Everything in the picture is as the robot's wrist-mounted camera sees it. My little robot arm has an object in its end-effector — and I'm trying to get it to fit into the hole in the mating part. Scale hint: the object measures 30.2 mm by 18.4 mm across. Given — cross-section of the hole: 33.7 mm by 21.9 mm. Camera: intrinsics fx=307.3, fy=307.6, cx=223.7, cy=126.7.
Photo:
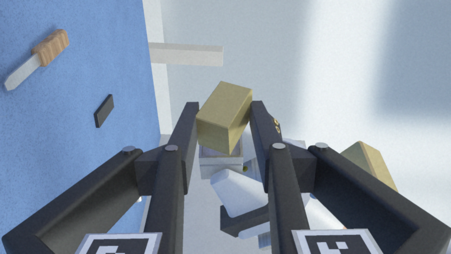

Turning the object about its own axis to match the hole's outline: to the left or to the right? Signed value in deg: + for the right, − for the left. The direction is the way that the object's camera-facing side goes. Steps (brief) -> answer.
Across its leading end, its midline runs from (212, 126) to (240, 135)
Matched to the hole, that would run from (210, 131) to (241, 130)
So it's rolled about 26° to the left
=> 26

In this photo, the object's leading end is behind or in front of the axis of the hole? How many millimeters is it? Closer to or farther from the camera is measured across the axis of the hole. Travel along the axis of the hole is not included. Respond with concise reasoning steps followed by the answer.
Leading end at (226, 130), hole at (220, 132)
Gap along the axis ≈ 12.1 mm
Pushed straight in, it lands at (226, 144)
Its miss has a component of 11.7 px toward the viewer
Scale that way ≈ 1.3 px/mm
Offset = 11.7 / 1.3 = 9.0 mm
=> 9.0 mm in front

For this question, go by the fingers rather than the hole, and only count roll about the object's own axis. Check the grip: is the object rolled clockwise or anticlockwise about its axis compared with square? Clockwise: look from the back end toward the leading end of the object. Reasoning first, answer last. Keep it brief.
Across its leading end, its midline runs from (212, 126) to (240, 135)
Square in the fingers, that would run from (210, 131) to (241, 130)
So it's rolled about 26° clockwise
=> clockwise

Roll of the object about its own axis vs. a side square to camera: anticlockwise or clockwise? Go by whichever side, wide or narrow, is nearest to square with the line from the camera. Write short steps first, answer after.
Across its leading end, its midline runs from (212, 126) to (240, 135)
Square to the camera, that would run from (210, 131) to (241, 129)
So it's rolled about 28° clockwise
=> clockwise

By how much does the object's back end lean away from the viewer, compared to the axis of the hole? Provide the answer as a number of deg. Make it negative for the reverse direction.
0
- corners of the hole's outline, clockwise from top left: (203, 113), (237, 112), (240, 154), (201, 155)
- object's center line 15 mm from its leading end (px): (224, 111)
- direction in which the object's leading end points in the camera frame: [0.05, 0.67, 0.74]
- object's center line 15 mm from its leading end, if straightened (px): (225, 111)
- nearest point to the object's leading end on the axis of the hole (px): (220, 118)
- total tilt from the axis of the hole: 2°
